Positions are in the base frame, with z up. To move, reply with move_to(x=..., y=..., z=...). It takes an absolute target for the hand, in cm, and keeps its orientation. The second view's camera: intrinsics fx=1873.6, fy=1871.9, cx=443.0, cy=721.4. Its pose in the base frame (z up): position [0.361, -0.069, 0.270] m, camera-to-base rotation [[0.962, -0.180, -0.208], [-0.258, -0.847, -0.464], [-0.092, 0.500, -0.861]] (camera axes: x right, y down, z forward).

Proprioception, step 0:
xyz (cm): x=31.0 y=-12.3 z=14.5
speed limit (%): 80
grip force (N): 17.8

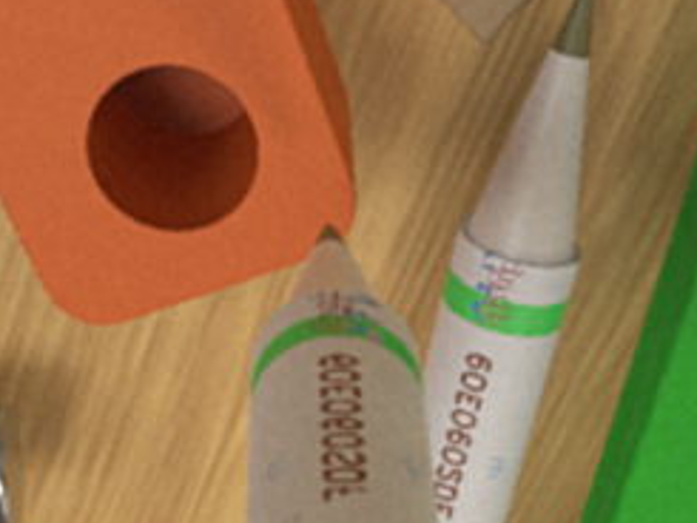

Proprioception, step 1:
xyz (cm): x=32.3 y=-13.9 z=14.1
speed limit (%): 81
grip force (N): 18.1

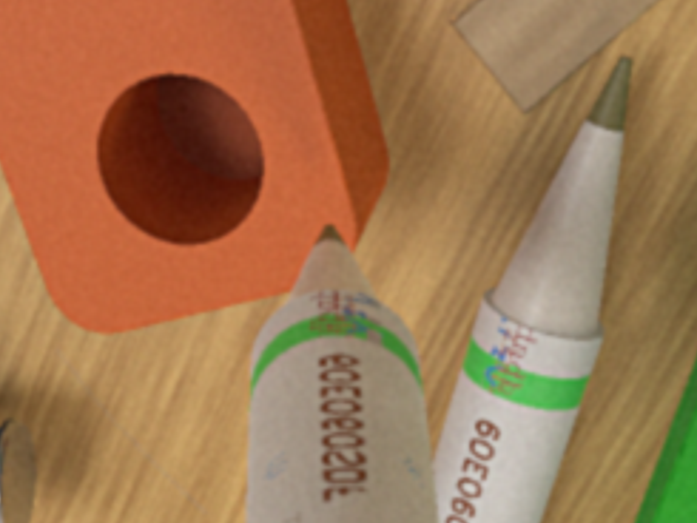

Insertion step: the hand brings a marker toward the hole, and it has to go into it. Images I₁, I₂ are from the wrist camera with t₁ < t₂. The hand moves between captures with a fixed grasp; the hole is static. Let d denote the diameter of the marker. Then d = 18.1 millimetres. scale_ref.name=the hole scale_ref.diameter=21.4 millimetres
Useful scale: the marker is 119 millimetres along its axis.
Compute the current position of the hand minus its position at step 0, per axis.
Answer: x=1.3 y=-1.6 z=-0.4
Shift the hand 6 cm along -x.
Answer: move_to(x=26.3, y=-13.9, z=14.1)
